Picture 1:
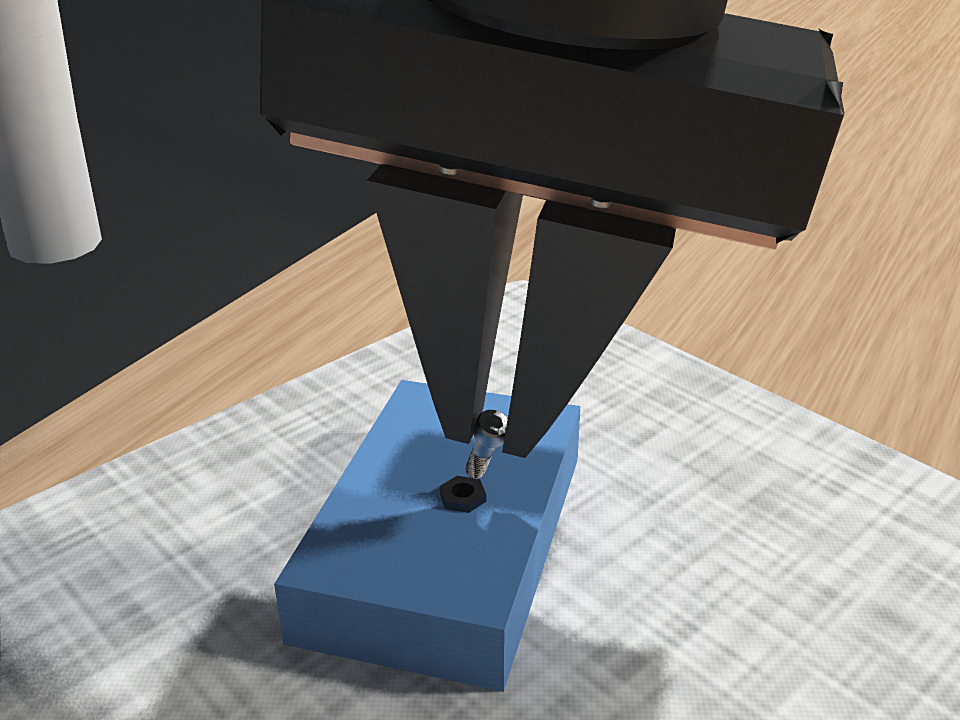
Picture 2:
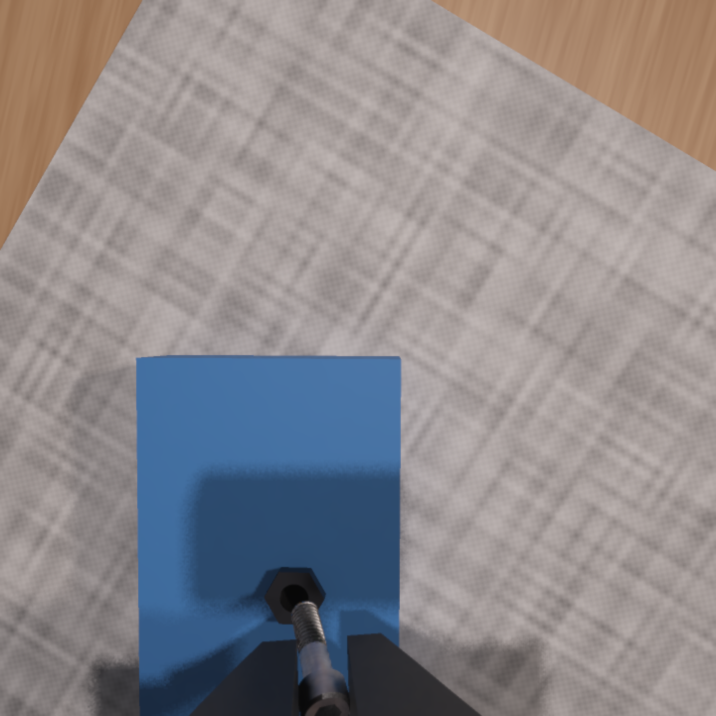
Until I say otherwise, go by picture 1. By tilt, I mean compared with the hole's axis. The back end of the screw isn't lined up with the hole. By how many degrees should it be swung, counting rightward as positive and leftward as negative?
-12°
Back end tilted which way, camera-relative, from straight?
Toward the camera.
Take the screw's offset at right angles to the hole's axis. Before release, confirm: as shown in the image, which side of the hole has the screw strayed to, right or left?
Right
